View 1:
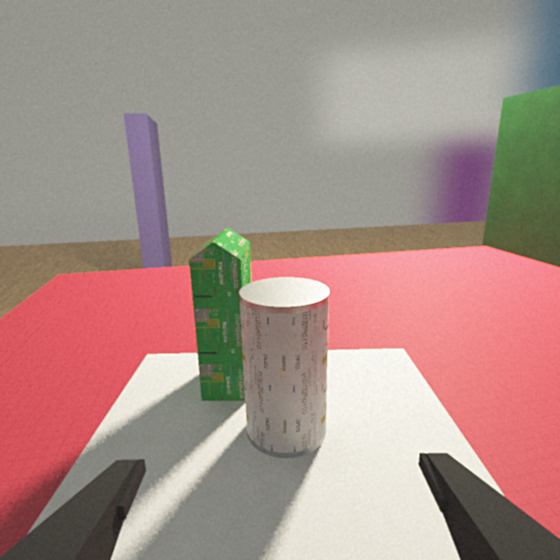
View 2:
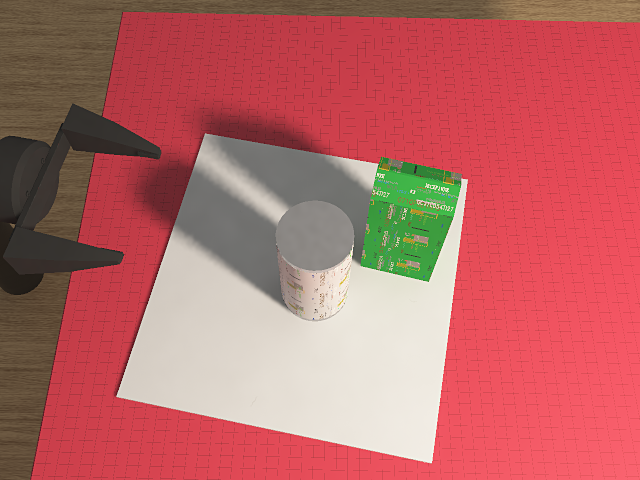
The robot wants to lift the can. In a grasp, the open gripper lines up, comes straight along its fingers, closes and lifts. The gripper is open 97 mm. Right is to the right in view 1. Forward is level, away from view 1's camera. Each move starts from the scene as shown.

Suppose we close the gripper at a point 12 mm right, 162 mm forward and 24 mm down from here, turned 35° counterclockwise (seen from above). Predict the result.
It's held firmly, and lifts cleanly.

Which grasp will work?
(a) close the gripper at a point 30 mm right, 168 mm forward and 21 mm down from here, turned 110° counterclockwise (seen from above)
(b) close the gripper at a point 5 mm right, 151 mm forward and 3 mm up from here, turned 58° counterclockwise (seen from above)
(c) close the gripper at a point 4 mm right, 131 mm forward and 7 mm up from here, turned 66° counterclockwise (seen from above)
(b)

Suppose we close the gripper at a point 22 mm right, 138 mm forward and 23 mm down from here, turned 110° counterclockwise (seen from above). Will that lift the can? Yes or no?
No

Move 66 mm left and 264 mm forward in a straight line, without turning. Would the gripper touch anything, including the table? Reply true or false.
true

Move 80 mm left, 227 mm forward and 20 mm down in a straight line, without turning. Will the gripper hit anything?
Yes.

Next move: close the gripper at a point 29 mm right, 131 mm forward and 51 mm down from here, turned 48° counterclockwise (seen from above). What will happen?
The fingers miss it, and close on air.

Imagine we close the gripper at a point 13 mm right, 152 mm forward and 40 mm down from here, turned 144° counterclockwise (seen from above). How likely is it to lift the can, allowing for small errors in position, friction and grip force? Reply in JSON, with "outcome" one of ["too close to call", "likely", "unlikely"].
{"outcome": "likely"}

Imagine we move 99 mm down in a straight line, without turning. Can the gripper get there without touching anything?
No.
